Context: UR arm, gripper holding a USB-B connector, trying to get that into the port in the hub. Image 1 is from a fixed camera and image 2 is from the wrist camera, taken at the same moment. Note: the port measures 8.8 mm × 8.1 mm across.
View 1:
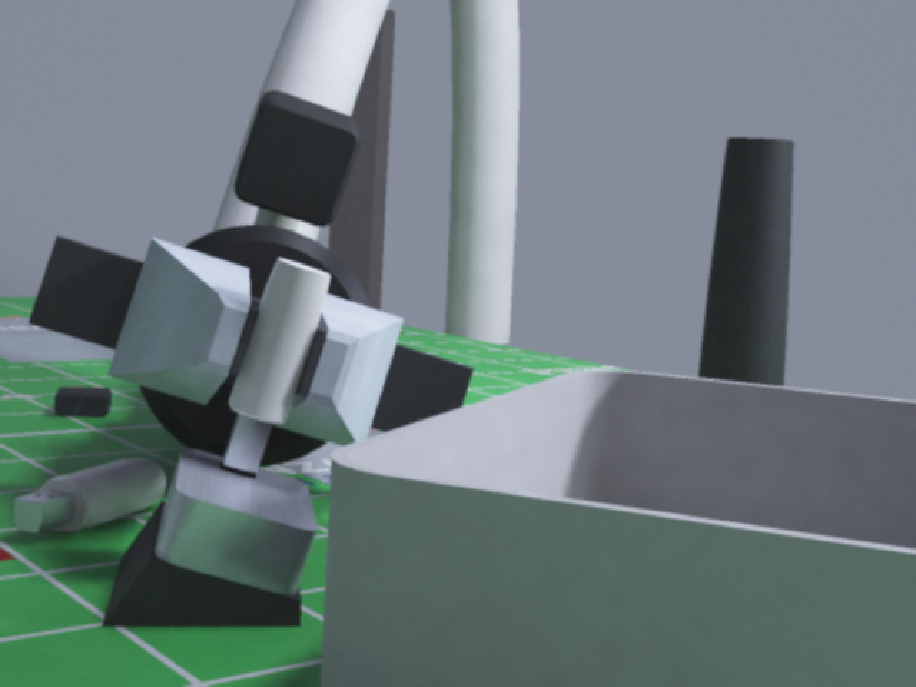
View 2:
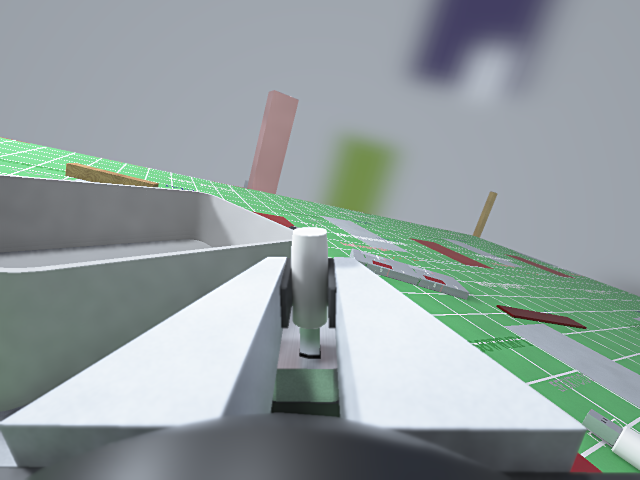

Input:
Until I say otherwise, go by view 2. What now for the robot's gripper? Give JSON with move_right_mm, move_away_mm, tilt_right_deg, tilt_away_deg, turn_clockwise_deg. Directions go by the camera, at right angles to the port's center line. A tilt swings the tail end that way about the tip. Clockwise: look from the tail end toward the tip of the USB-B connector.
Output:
{"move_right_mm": 0.0, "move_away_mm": -0.3, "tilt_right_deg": 0, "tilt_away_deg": 0, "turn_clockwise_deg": 0}
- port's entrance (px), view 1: [238, 470]
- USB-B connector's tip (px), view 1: [239, 466]
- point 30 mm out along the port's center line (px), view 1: [281, 339]
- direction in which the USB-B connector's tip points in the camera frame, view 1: [-0.31, 0.95, 0.06]
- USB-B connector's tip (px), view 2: [310, 348]
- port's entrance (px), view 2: [310, 351]
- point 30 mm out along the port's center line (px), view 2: [309, 276]
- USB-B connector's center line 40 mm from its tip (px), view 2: [309, 246]
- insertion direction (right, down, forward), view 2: [0.00, 0.98, 0.20]
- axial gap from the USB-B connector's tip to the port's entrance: 1.1 mm
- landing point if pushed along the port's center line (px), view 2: [310, 350]
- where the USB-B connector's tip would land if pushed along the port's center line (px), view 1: [238, 471]
